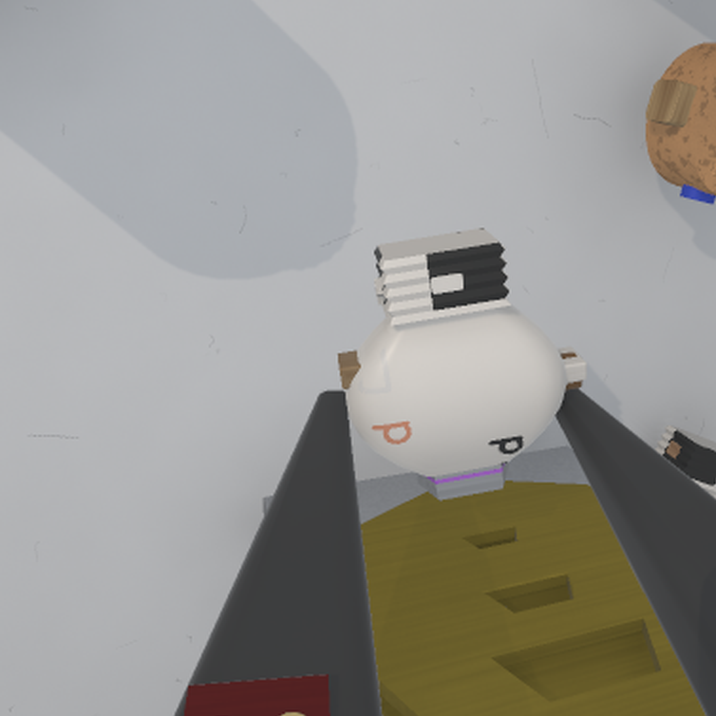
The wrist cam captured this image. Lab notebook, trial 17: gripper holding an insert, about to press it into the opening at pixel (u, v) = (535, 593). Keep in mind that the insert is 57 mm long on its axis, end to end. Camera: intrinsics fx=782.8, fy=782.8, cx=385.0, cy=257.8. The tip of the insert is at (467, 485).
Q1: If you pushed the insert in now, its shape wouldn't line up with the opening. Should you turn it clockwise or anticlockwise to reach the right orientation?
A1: Turn it anticlockwise.
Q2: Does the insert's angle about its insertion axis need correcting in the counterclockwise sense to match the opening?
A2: Yes.
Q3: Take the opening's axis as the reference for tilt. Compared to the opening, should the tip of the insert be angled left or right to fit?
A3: Left.
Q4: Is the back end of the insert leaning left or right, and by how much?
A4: Left, 9°
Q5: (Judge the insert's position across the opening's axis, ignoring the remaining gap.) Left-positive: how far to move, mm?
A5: -17 mm
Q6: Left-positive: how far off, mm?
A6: 17 mm
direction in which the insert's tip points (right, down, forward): [0.14, 0.96, 0.24]
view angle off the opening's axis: 52°
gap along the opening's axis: 26 mm
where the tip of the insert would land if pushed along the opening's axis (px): (463, 584)
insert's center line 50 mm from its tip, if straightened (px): (476, 273)
